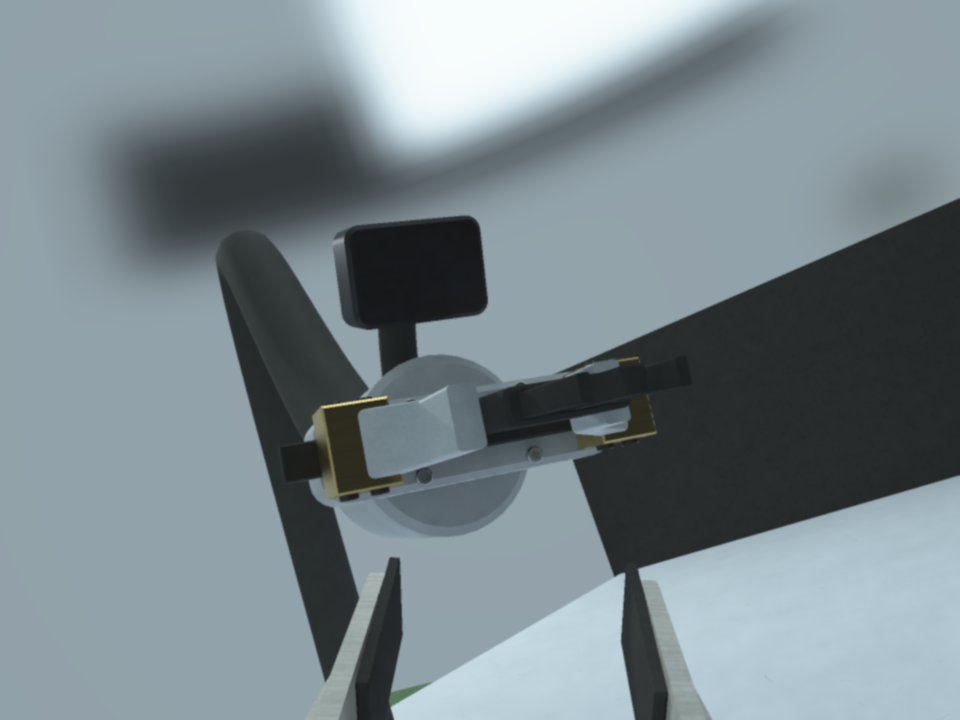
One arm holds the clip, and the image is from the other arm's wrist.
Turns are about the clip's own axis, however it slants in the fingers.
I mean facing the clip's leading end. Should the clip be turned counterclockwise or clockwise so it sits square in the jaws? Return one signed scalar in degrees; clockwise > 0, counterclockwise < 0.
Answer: 0
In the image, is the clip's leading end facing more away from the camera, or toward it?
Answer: Toward
